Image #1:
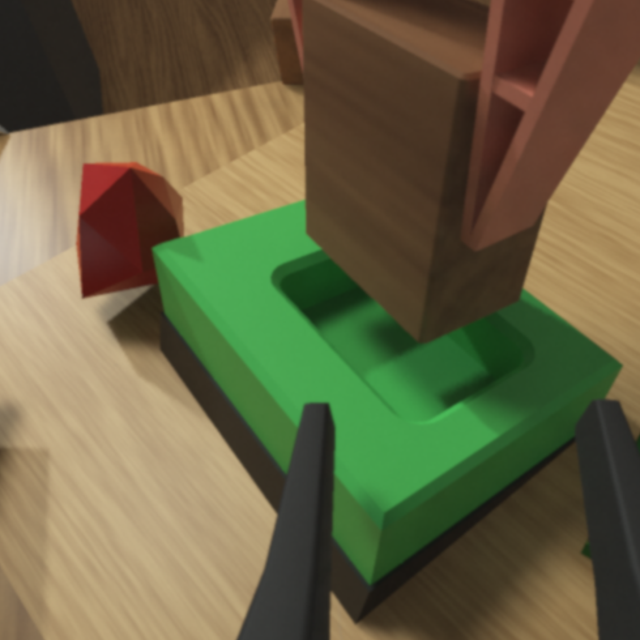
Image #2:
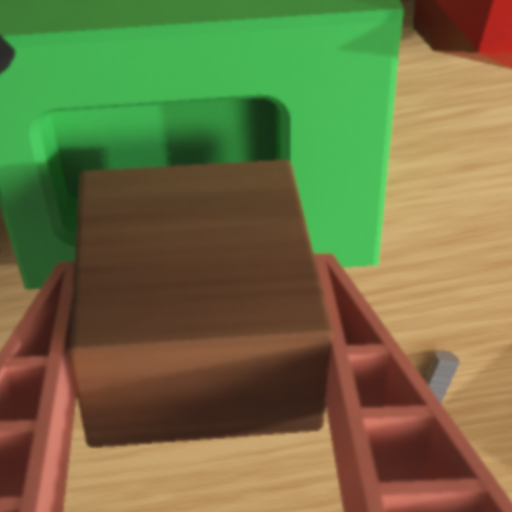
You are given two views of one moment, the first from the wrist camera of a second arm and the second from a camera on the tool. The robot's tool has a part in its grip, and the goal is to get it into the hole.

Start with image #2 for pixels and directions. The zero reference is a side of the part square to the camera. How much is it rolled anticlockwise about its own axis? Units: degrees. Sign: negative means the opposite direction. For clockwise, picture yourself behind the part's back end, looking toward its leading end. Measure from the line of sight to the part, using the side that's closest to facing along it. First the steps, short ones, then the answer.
Across its leading end, its midline runs from (89, 220) to (285, 208)
Square to the camera, that would run from (90, 223) to (285, 206)
So it's rolled about 2° clockwise
Final answer: -2
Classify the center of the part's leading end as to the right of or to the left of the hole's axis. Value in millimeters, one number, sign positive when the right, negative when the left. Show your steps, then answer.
Leading end at (188, 214), hole at (166, 176)
Gap along the axis ≈ 7.9 mm
Pushed straight in, it lands at (187, 192)
Its miss has a component of 21.6 px to the right
Scale that way ≈ 4.47 px/mm
Offset = 21.6 / 4.47 = 4.8 mm
Final answer: 4.8
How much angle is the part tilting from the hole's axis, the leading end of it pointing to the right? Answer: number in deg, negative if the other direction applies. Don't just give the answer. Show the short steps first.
Leading end at (188, 214)
50 mm back along its center line: (204, 390)
If it were straight, that would be at (192, 392)
The difference has a component of 11.6 px to the right
At about 5.64 px/mm, that's 11.6 / 5.64 = 2.1 mm
Its back end leans asin(2.1 / 50) = 2° that way, so its leading end points to the left
Final answer: -2
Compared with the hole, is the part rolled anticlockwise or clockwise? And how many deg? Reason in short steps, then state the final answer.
Across its leading end, its midline runs from (89, 220) to (285, 208)
Matched to the hole, that would run from (90, 224) to (285, 205)
So it's rolled about 3° clockwise
Final answer: 3 deg clockwise
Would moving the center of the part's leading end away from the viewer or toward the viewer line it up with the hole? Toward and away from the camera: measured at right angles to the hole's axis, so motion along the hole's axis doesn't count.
Toward
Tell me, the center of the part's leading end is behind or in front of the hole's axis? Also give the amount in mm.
4.5 mm behind
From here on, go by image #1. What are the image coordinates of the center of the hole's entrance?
(399, 311)
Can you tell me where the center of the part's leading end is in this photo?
(407, 266)
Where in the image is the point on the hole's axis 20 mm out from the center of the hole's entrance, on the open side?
(411, 238)
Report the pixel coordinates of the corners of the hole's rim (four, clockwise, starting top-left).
(271, 273), (387, 230), (535, 352), (414, 423)
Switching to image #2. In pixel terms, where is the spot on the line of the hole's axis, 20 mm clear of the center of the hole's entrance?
(165, 234)
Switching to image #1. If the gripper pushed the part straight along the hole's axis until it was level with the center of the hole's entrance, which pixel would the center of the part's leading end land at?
(403, 293)
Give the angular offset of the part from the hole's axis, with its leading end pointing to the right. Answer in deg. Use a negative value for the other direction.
2
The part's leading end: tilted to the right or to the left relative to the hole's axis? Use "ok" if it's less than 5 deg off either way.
ok
